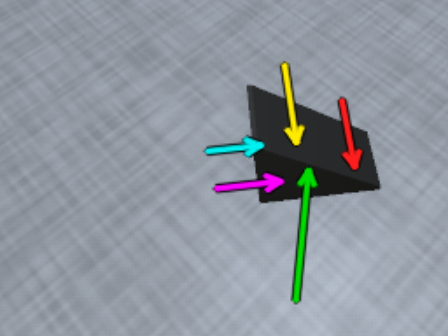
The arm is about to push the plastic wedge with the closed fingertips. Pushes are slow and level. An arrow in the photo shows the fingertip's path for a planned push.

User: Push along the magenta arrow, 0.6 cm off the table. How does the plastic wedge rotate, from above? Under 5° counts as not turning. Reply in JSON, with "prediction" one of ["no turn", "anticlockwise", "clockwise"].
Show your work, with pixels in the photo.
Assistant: The push goes from [216, 188] to [280, 181].
In the photo, it goes mostly right.
The center of mass is at [298, 151]. Projected to the push's height, it's at [298, 163].
The push's line passes below the center of mass.
Pushing right, below the center of mass, turns it counterclockwise.
Answer: {"prediction": "anticlockwise"}
